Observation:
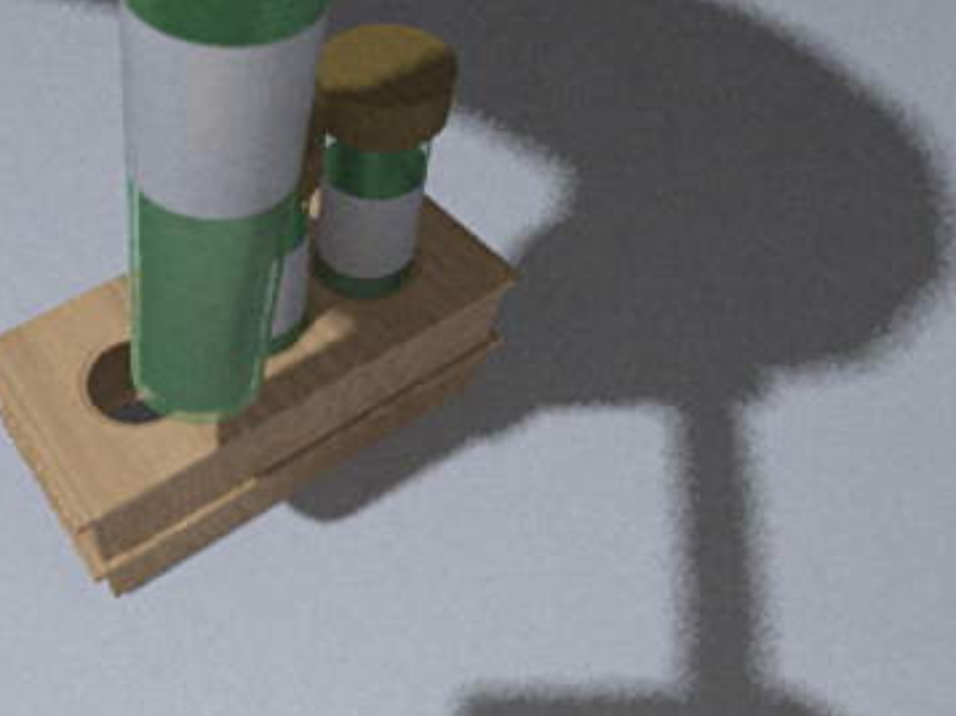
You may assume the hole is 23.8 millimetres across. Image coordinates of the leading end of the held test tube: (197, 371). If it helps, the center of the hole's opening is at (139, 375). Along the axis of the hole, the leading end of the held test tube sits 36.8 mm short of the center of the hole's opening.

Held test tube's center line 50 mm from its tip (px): (213, 144)
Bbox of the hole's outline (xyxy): [86, 333, 192, 420]
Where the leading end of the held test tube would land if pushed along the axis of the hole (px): (209, 479)

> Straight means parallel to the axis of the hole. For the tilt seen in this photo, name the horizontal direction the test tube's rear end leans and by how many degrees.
Right, 6°

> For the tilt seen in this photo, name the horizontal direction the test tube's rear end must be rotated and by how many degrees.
Left, 6°

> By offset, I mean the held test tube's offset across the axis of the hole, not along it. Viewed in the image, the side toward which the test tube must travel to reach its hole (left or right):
Left

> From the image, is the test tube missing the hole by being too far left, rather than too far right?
No

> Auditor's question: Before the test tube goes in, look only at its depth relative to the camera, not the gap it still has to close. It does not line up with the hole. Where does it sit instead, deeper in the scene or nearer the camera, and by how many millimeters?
Nearer the camera, 28.5 mm

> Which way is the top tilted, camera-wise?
Toward the camera.

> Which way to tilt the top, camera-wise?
Away from the camera.
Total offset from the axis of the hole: 30.6 mm
